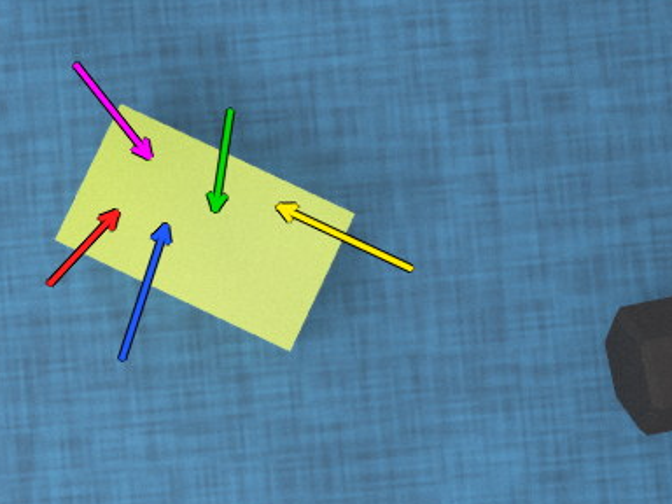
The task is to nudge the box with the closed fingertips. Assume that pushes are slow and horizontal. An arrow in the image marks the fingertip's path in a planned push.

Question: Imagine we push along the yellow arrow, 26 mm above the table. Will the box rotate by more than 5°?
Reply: Yes.
